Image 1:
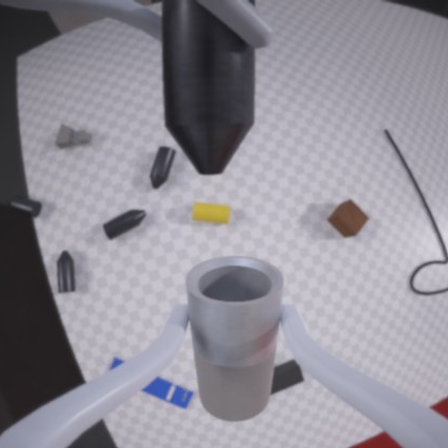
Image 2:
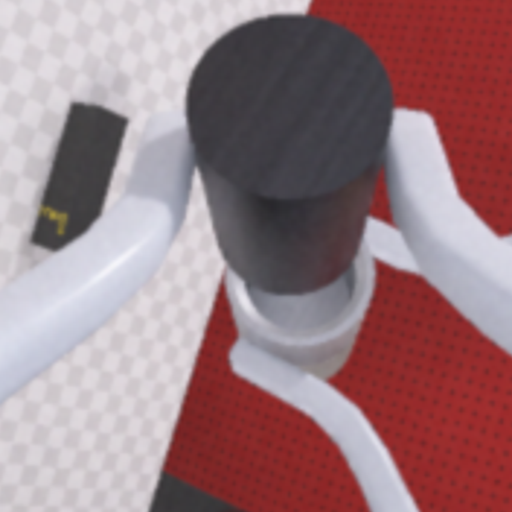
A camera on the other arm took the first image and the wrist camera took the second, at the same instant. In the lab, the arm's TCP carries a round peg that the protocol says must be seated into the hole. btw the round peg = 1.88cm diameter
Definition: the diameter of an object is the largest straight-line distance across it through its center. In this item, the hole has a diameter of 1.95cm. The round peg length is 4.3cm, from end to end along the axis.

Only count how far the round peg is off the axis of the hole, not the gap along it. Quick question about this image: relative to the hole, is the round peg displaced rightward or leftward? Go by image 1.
It's displaced leftward.

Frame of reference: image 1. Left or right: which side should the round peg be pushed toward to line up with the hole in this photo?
right

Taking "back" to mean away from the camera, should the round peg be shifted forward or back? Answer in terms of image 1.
back

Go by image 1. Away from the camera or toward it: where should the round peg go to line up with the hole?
Away from it

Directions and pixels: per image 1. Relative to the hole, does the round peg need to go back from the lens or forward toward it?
Back from the lens, 0.8 mm.
